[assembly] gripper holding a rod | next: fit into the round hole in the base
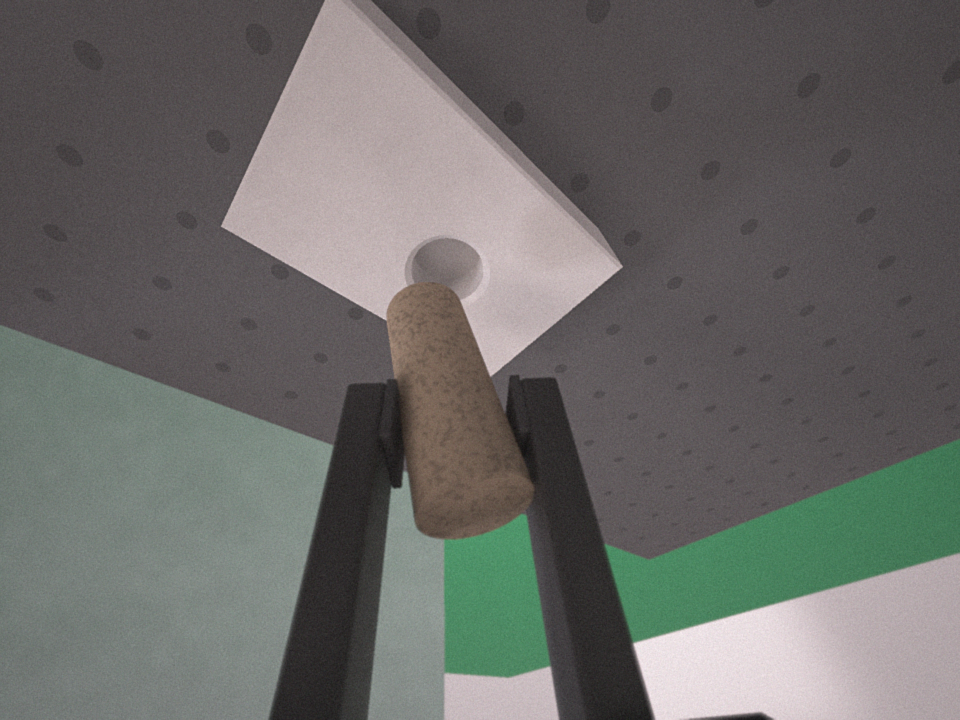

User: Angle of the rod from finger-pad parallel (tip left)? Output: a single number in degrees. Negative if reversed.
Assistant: +10.5
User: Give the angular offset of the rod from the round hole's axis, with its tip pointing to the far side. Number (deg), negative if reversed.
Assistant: +2.0
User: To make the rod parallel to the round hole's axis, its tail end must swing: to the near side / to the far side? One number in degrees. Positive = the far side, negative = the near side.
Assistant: +2.0
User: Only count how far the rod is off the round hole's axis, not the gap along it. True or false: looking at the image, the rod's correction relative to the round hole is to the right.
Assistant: True
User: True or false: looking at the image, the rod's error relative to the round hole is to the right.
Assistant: False
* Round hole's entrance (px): (447, 275)
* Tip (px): (425, 315)
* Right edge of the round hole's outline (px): (483, 276)
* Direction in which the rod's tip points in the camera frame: [-0.25, -0.65, 0.72]
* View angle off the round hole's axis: 31.1°
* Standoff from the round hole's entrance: 21.4 mm
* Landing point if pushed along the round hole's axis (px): (427, 275)
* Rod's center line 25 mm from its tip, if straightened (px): (421, 377)
